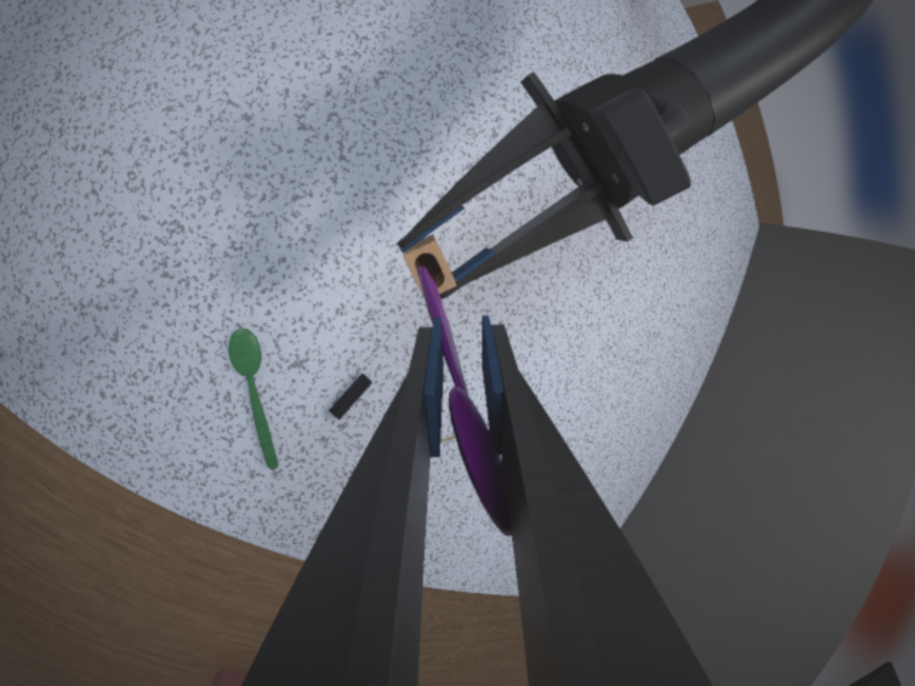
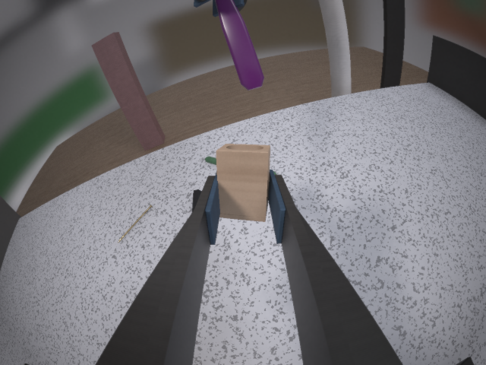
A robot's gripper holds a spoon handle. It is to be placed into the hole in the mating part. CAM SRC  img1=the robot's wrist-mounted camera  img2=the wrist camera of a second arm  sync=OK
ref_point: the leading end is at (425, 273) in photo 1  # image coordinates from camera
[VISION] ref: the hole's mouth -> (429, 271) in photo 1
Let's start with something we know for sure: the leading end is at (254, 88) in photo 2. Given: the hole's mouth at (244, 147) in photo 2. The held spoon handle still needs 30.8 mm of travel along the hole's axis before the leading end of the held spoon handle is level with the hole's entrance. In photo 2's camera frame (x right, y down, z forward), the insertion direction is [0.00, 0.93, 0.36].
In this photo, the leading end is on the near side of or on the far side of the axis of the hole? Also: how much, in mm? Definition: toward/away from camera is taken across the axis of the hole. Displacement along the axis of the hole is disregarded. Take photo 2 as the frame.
near side, 0.8 mm

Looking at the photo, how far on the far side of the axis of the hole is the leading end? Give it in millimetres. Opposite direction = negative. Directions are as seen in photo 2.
-0.8

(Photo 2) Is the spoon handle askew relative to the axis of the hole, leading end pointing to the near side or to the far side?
near side

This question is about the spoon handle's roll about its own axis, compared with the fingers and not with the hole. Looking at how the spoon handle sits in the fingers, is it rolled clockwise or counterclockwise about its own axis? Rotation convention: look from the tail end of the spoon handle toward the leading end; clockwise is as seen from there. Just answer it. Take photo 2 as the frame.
counterclockwise
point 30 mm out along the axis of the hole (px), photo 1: (430, 284)
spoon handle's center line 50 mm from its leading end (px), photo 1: (446, 343)
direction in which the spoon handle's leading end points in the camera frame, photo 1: [-0.21, -0.58, 0.78]
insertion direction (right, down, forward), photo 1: [-0.08, -0.35, 0.93]
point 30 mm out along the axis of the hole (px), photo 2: (244, 90)
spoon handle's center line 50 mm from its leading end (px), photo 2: (226, 6)
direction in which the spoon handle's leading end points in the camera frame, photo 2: [0.30, 0.91, 0.30]
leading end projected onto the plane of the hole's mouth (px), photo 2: (254, 147)
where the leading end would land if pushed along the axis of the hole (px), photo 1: (425, 262)

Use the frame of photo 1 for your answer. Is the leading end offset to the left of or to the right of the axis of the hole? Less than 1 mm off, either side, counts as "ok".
left

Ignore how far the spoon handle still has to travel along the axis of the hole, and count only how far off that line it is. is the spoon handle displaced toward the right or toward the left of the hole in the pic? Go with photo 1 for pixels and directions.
toward the left
